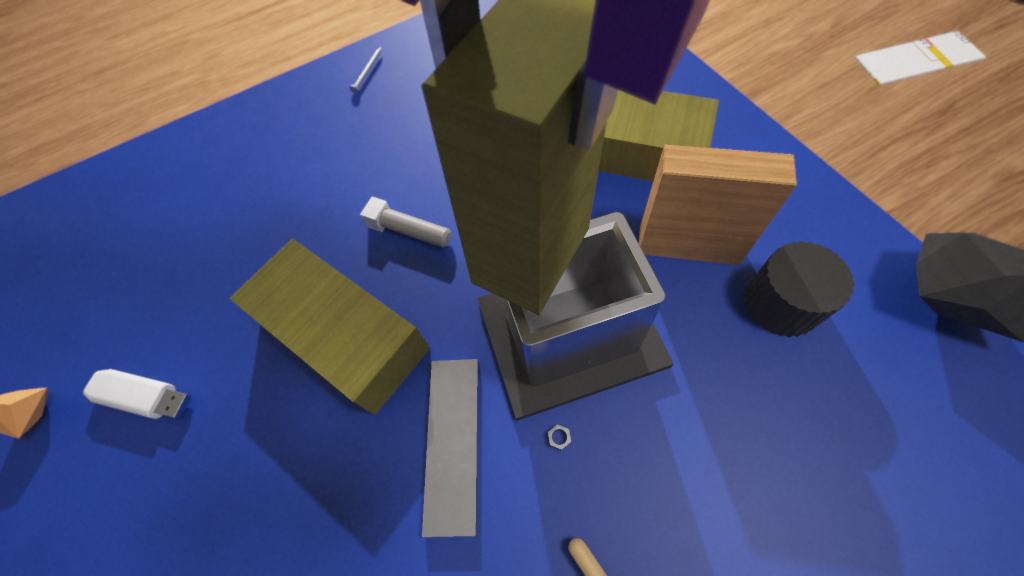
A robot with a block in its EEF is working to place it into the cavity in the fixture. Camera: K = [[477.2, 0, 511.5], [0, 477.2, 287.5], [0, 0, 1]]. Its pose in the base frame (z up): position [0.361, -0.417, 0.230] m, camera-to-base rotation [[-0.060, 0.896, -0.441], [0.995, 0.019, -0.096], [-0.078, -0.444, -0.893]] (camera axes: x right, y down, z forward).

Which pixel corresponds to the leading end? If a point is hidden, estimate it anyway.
(531, 256)
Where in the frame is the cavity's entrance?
(575, 274)
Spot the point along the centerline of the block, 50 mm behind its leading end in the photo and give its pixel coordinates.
(529, 165)
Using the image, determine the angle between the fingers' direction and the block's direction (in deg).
9°
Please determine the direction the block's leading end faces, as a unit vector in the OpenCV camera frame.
[0.05, 0.47, 0.88]
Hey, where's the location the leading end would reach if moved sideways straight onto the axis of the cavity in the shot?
(576, 265)
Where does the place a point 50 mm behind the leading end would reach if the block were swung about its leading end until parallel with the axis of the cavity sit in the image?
(524, 168)
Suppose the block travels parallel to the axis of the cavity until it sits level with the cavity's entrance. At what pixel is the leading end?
(532, 265)
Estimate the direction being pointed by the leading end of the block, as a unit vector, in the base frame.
[0.03, -0.03, -1.00]
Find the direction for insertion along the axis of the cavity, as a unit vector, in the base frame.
[0.00, 0.00, -1.00]
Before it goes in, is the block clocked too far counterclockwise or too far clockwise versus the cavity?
counterclockwise
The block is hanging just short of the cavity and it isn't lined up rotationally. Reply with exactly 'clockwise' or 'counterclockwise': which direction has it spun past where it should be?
counterclockwise
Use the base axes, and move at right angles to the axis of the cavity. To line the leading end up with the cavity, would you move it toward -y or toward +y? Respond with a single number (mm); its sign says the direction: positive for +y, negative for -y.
17.1
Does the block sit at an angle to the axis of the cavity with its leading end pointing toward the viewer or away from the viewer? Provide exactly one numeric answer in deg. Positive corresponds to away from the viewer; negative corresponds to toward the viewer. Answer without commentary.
-2
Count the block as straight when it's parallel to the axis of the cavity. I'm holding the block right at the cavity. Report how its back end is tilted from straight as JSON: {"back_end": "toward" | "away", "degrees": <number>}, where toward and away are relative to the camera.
{"back_end": "away", "degrees": 2}
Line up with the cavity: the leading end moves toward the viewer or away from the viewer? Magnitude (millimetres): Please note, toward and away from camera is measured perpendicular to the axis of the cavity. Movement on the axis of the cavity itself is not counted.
Toward, 4.0 mm
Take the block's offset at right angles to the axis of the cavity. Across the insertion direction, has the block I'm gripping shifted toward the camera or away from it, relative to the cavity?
It has shifted away from the camera.
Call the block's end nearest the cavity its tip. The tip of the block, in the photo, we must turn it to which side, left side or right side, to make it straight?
right
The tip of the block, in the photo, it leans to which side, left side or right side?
left
